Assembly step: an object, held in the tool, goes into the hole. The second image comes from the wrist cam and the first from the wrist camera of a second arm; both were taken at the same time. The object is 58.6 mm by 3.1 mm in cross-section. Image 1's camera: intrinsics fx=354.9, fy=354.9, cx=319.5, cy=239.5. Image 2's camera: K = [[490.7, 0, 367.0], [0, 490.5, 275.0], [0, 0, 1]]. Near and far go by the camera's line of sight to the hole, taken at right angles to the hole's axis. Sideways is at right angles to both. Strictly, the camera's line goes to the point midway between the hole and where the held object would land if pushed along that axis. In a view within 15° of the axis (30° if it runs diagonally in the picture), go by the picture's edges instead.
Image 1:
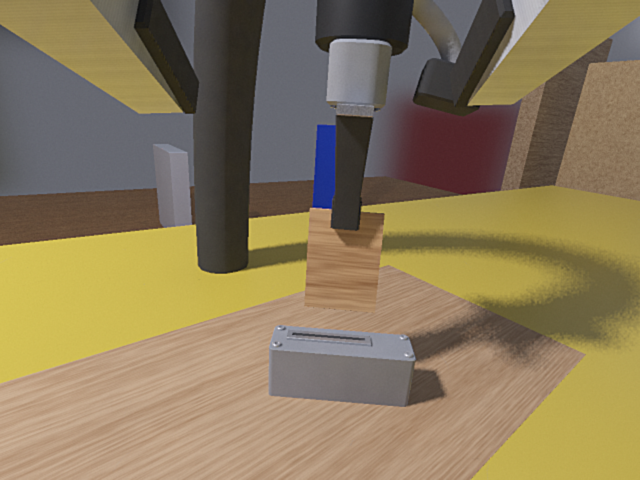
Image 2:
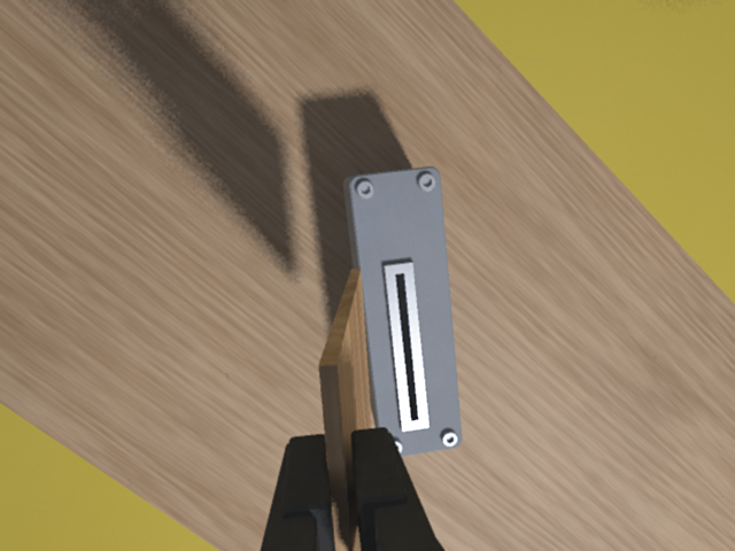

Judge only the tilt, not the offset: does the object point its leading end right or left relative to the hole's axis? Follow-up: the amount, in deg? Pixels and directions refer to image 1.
right, 1°
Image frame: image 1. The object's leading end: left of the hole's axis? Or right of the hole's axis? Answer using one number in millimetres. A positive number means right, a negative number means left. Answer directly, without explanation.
6.4
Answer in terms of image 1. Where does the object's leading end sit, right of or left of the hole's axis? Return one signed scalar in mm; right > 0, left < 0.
6.4
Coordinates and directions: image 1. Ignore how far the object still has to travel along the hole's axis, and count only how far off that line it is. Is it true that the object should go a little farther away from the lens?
No
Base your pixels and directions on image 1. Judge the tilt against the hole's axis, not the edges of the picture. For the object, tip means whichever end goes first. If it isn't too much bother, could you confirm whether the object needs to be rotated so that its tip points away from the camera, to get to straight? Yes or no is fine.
Yes
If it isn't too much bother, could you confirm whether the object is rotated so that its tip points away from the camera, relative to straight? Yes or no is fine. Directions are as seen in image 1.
No
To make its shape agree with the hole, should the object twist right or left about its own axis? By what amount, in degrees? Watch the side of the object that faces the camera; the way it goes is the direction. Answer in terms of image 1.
right, 3°
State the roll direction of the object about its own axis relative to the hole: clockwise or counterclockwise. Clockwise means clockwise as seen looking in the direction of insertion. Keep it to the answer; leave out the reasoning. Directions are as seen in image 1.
clockwise
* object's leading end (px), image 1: (339, 309)
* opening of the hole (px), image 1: (329, 336)
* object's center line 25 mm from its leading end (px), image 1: (341, 280)
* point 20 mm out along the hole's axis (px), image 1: (330, 314)
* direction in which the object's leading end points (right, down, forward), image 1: [-0.06, 0.98, 0.20]
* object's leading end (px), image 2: (362, 352)
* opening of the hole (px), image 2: (407, 349)
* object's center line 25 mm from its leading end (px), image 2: (358, 383)
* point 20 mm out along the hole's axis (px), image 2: (418, 369)
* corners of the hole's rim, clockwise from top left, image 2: (395, 274), (404, 273), (419, 420), (410, 421)
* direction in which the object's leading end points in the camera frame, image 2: [0.04, -0.21, 0.98]
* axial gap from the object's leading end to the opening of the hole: 15.3 mm
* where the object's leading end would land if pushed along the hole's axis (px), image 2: (358, 338)
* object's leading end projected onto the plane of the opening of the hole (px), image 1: (337, 324)
